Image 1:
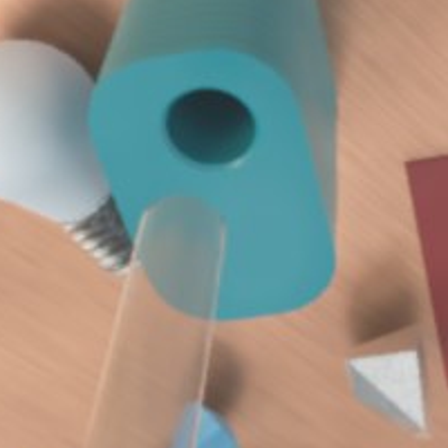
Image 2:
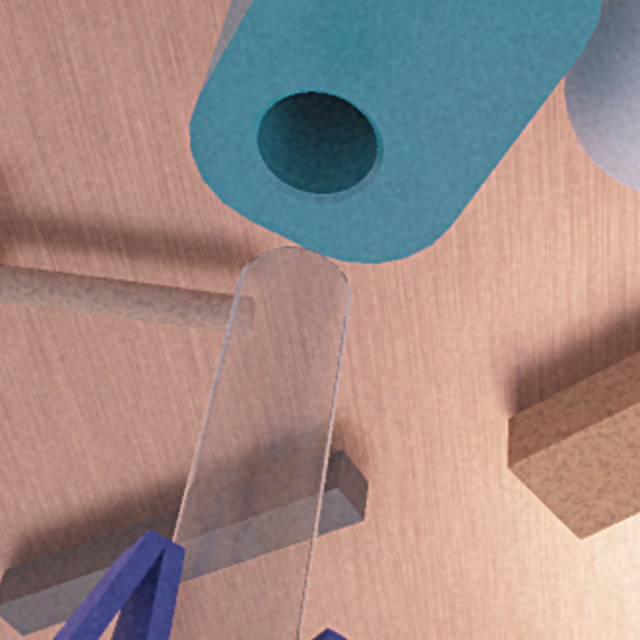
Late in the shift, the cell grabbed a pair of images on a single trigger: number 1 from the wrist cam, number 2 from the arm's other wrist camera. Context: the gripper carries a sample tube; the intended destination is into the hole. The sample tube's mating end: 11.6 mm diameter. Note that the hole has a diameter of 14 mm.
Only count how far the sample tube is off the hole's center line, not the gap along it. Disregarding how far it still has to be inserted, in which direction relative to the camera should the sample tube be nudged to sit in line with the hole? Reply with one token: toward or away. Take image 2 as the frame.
toward
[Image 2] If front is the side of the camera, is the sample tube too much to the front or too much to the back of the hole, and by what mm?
Too much to the back, 0.8 mm.
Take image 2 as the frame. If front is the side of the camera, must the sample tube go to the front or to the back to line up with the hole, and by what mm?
To the front, 0.8 mm.
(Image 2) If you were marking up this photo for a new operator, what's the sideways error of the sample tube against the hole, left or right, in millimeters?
Right, 0.8 mm
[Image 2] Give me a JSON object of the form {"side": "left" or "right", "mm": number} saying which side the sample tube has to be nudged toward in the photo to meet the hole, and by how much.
{"side": "left", "mm": 0.8}
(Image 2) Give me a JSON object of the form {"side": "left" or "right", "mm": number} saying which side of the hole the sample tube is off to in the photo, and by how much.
{"side": "right", "mm": 0.8}
